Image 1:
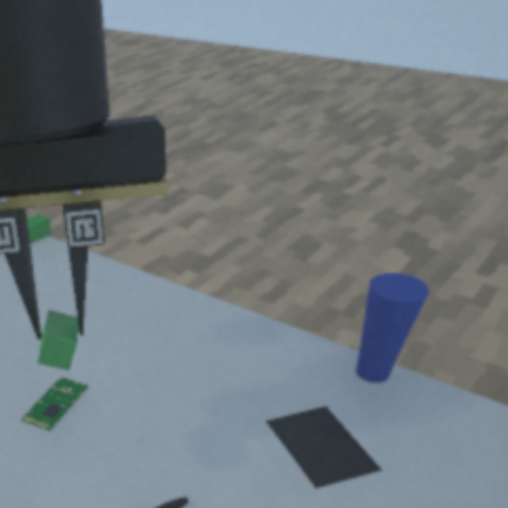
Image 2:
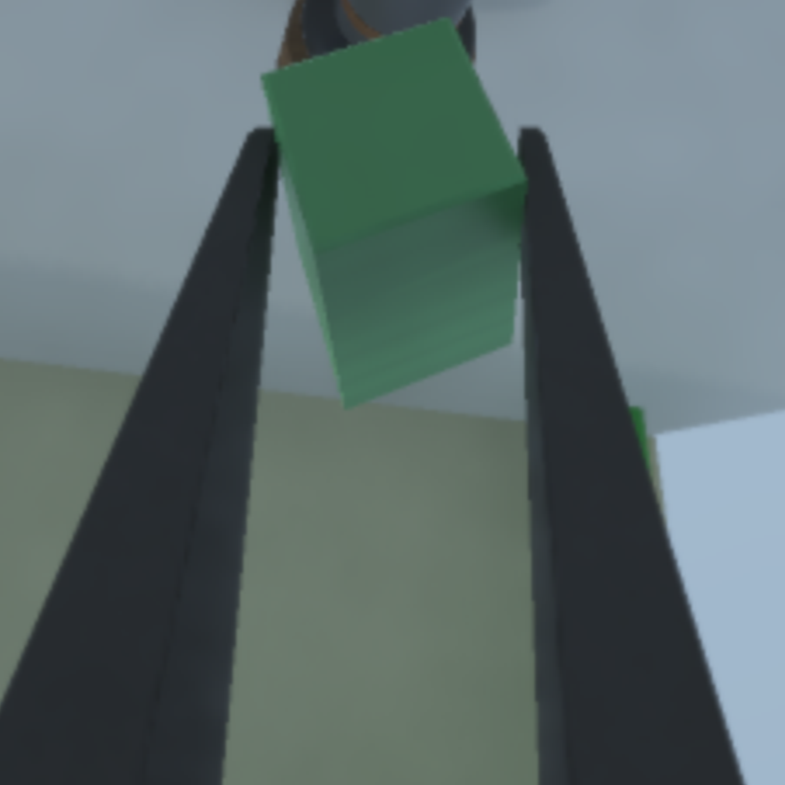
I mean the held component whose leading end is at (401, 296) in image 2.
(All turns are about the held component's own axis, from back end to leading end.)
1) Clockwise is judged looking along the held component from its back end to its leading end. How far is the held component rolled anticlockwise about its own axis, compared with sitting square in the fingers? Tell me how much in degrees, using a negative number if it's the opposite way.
21
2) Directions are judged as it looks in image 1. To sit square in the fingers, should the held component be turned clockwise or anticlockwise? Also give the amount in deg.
21° anticlockwise
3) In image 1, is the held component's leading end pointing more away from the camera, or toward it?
Toward
